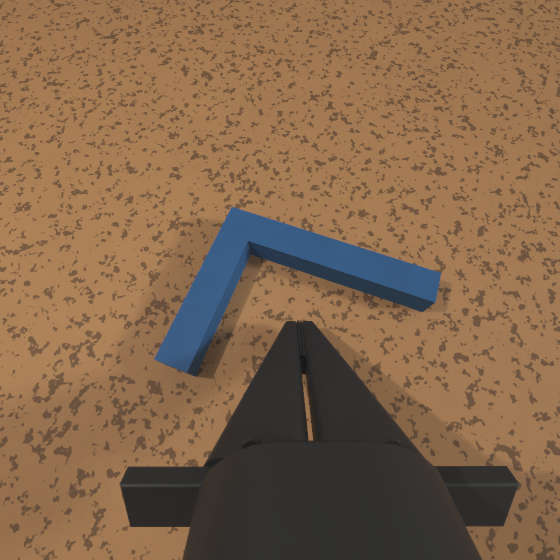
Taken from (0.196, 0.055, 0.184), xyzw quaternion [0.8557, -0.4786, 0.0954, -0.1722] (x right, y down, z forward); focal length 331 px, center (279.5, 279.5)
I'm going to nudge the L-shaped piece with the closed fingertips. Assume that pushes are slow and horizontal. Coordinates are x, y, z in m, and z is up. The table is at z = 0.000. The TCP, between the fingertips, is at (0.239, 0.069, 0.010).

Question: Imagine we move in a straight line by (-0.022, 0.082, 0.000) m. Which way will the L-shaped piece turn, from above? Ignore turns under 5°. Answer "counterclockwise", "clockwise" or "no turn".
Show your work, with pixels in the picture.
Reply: The push goes from (299, 329) to (153, 288).
In the picture, it goes mostly left.
The center of mass is at (281, 274).
The push's line passes below the center of mass.
Pushing left, below the center of mass, turns it clockwise.
Answer: clockwise

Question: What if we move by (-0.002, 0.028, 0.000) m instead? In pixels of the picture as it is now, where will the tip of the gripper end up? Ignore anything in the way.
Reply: (253, 306)

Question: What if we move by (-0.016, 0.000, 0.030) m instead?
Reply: (284, 342)

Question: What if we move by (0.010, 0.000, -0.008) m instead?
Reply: (307, 317)

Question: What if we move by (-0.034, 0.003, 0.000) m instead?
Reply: (260, 381)
